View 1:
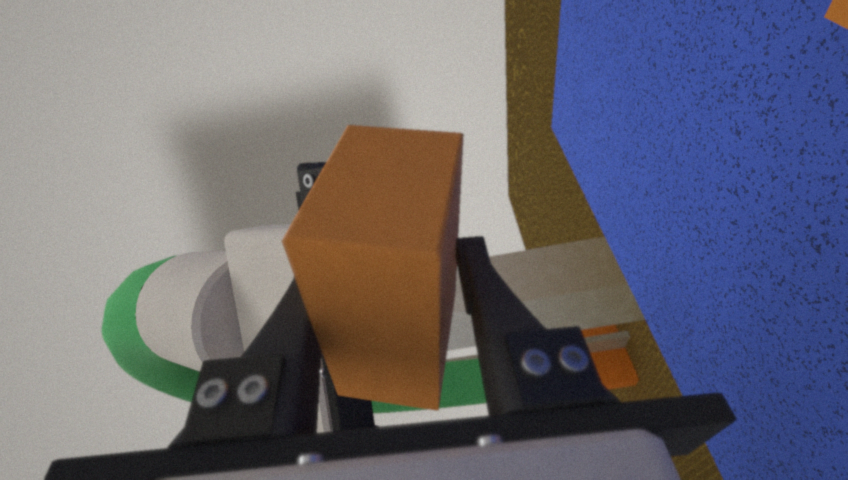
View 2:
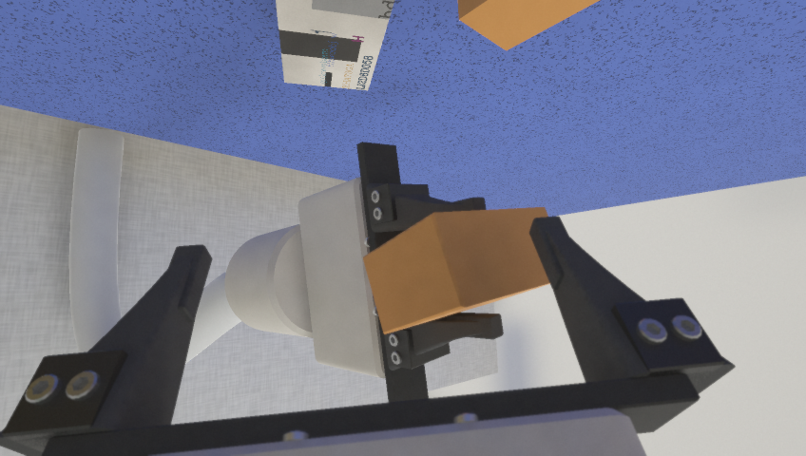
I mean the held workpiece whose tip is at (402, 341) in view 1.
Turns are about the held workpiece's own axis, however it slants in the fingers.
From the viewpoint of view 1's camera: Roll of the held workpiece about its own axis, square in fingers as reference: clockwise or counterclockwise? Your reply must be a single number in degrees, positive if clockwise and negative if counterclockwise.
15
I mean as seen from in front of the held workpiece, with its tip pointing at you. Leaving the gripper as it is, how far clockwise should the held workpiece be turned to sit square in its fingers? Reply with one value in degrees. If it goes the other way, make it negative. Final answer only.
15
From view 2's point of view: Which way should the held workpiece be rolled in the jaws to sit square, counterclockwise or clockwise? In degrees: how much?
Clockwise, 15 degrees
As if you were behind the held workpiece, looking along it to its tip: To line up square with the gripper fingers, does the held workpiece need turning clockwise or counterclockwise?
Counterclockwise
